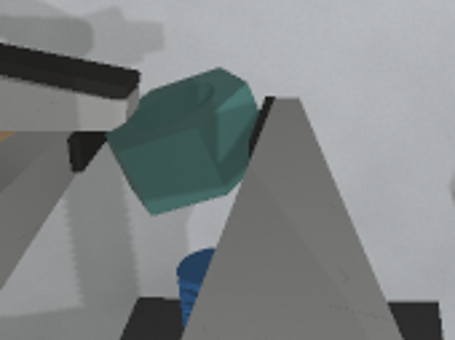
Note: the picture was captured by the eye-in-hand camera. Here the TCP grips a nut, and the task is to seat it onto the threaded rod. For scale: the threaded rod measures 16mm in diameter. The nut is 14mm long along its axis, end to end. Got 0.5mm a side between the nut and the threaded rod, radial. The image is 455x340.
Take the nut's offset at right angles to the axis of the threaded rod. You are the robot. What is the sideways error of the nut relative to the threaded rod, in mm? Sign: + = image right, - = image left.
-1.4 mm
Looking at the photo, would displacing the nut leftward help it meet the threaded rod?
No
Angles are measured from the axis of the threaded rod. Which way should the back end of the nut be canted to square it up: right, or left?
It should be canted right.
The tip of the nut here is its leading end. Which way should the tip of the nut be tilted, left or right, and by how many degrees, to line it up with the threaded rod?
Left, 19 degrees
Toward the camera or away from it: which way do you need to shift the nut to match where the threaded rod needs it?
Toward
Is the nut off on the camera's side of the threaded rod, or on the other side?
the other side
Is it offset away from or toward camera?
Away
